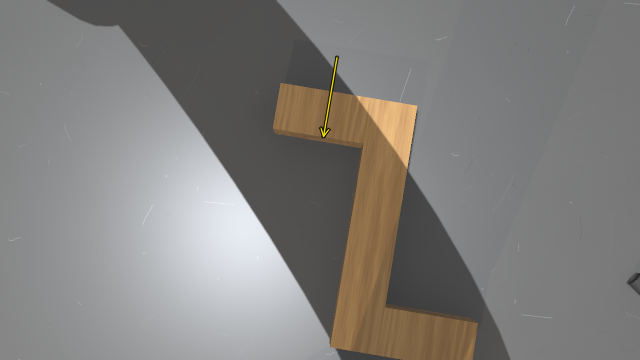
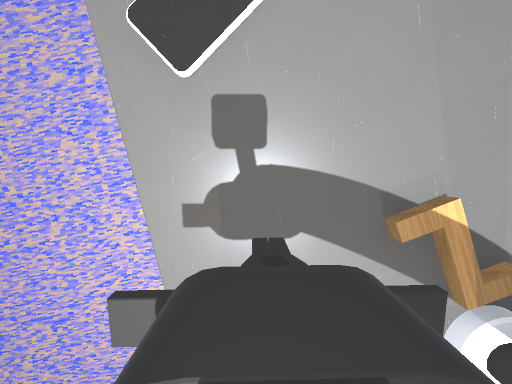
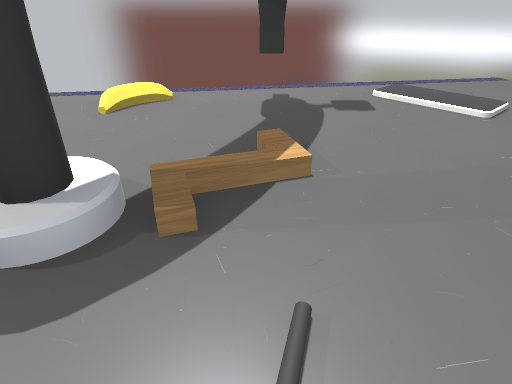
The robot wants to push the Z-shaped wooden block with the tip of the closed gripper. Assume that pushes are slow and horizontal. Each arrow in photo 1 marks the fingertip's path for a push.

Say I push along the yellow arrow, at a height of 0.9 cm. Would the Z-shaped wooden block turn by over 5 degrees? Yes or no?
Yes
